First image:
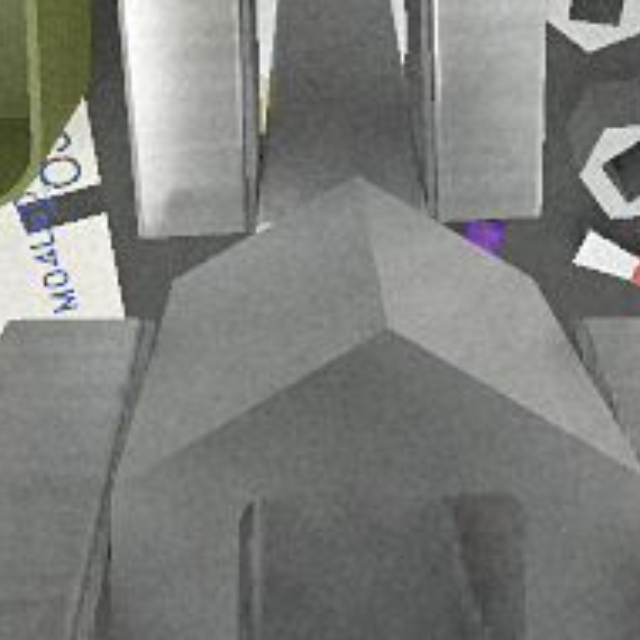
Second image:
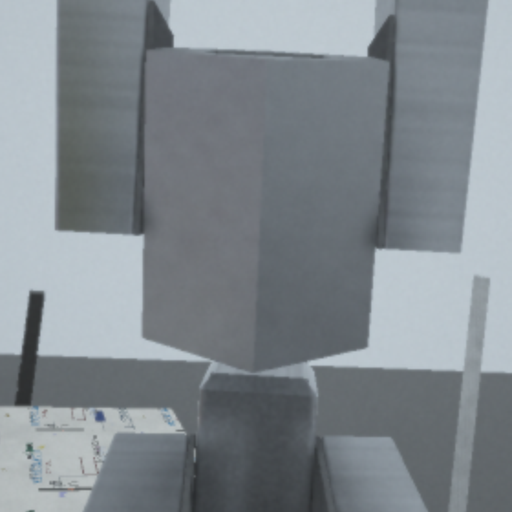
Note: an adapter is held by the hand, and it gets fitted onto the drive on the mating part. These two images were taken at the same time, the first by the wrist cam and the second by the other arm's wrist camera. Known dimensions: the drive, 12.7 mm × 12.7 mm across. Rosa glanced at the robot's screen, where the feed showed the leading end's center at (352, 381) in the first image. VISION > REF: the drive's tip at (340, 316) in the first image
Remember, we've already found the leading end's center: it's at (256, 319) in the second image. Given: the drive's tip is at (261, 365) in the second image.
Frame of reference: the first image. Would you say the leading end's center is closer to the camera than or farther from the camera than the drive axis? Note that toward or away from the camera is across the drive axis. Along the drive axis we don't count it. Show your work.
The first image: leading end at (352, 381), drive at (340, 316)
The second image: leading end at (256, 319), drive at (261, 365)
Let g be the gap along the axis, d the offset away from the first image's camera, and s the offset to the right in the first image
s ≈ 0.7 mm
In the first image it looks 4.2 mm out along the axis: 0.52 g + 0.85 d - 0.01 s = 4.2
In the second image it looks 5.2 mm out along the axis: 0.98 g + 0.22 d - 0.01 s = 5.2
Solving: g = 4.9 mm, d = 2.0 mm
Final answer: farther
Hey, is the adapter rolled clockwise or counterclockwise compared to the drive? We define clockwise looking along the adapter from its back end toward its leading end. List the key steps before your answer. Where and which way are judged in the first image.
Across its leading end, its midline runs from (171, 383) to (529, 379)
Matched to the drive, that would run from (171, 378) to (529, 384)
So it's rolled about 2° counterclockwise
Final answer: counterclockwise
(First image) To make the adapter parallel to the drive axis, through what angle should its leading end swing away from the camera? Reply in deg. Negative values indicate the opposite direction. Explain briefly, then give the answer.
If it were straight, the adapter would be seen about 34° from end-on
It's seen about 21° from end-on
Its back end leans 34 - 21 = 13° closer to the camera, so its leading end points farther from the camera
Final answer: -13
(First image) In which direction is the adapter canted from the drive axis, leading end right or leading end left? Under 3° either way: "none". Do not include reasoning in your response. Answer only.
none
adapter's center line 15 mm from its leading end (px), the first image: (363, 481)
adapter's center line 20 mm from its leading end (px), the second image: (264, 151)
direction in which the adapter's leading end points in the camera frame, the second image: [-0.05, 0.98, 0.18]
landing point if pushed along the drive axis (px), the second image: (254, 361)
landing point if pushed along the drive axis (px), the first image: (350, 340)
